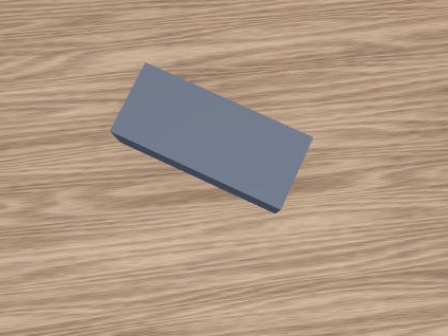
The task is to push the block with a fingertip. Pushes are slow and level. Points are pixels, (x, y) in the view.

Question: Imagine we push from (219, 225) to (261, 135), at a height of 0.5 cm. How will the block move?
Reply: It slides, and turns counterclockwise by about 50° (seen from above).
